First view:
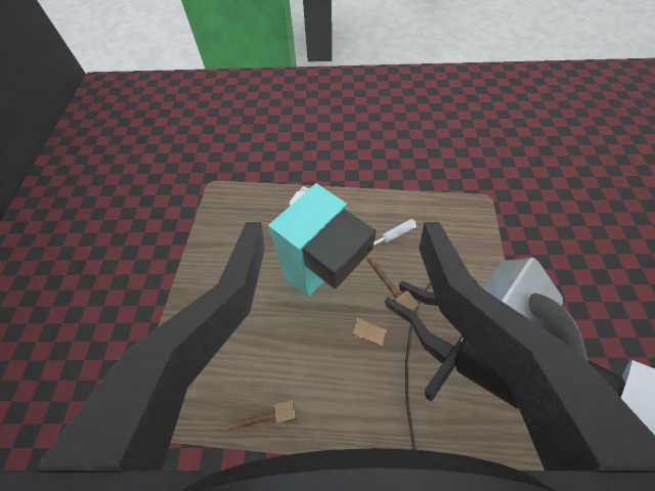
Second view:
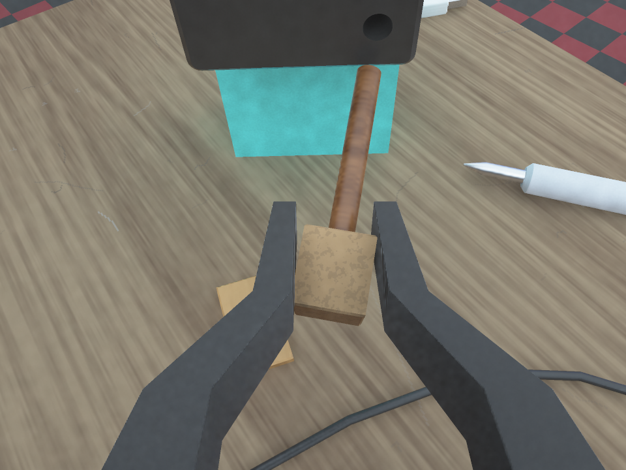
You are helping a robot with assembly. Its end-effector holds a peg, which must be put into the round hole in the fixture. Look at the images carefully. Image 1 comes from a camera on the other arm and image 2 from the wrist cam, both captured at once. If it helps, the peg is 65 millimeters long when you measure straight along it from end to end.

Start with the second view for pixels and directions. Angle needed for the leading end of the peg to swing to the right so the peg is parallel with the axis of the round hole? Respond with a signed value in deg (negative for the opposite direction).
-13.5
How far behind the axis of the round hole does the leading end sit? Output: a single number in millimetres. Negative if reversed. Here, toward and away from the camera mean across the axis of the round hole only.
10.3
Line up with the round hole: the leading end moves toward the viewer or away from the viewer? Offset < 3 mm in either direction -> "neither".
Toward
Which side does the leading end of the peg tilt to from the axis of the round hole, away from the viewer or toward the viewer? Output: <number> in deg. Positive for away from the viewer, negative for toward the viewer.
-15.2
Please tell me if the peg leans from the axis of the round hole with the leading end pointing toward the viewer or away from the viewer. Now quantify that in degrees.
Toward, 15.2°
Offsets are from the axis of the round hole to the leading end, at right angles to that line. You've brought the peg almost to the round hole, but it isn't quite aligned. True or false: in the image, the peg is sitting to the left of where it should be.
True
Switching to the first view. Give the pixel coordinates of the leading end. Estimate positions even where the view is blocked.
(369, 258)
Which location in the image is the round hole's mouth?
(368, 249)
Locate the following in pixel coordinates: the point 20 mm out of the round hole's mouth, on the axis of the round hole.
(384, 261)
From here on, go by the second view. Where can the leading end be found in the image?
(369, 72)
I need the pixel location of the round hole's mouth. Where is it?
(377, 27)
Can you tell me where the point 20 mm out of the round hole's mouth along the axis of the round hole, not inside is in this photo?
(384, 79)
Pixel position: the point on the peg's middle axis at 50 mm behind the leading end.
(337, 252)
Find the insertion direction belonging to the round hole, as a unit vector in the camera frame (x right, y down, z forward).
[0.00, -0.83, 0.56]
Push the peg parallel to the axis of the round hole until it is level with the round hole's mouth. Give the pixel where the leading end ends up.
(368, 63)
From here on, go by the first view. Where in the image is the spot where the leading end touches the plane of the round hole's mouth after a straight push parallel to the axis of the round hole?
(366, 256)
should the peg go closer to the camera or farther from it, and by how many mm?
closer to the camera, 8.9 mm
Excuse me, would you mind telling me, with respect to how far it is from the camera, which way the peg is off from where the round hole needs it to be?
Too far from the camera
